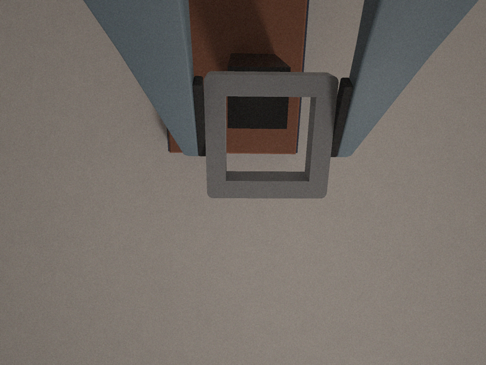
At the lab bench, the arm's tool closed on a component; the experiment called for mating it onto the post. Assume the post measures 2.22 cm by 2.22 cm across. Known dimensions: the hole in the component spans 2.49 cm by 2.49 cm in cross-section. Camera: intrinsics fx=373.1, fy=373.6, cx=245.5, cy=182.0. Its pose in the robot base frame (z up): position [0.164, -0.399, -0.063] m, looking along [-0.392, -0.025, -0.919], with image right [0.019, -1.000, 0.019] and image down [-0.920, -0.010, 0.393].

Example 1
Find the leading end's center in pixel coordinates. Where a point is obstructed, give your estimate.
[267, 133]
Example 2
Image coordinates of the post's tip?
[258, 98]
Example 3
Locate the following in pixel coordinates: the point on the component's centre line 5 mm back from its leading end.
[268, 137]
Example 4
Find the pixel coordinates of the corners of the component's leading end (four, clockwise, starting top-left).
[205, 70], [332, 72], [320, 187], [209, 187]
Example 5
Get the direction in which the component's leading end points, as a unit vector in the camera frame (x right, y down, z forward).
[-0.02, -0.39, 0.92]
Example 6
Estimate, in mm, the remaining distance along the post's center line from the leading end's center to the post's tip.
Hard to tell when looking along the axis: about 18 to 33 mm. A side view would settle it.
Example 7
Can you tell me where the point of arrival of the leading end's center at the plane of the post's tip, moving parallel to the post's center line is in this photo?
[262, 114]
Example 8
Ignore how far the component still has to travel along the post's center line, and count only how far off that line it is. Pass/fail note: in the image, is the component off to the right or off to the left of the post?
Off to the right
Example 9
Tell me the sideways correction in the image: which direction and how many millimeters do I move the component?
Left, 1.5 mm
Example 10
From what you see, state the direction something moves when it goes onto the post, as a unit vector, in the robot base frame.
[0.00, 0.00, -1.00]
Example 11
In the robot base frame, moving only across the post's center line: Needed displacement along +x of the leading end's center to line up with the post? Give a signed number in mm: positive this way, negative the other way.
+5.6
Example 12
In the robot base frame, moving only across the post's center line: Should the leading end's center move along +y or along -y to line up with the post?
+y
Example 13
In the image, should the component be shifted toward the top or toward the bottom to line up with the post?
Toward the top
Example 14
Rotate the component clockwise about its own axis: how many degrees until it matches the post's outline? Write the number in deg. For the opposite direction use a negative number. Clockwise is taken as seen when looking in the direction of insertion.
0
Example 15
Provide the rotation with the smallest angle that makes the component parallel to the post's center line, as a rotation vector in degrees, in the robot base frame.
[0, 0, 0]
